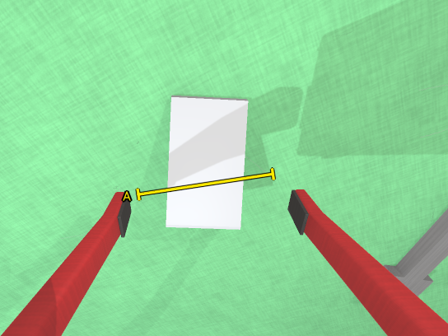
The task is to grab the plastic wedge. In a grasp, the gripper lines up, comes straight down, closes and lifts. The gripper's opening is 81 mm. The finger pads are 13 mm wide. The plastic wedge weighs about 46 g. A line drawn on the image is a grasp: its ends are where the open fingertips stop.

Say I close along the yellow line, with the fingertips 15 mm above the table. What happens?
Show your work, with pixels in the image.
Open fingertips: (138, 194) and (272, 174)
Way in: clear.
The fingers overlap it by 16 mm from their tips.
Width at the pads: 45 mm
Once gripped, the pads press on it about 15° from head-on.
Weight: about 46 g
Center of mass: (204, 171), 8 mm horizontally from the middle of where it's gripped
The pads can hold that.
Answer: It's held firmly, and lifts cleanly.
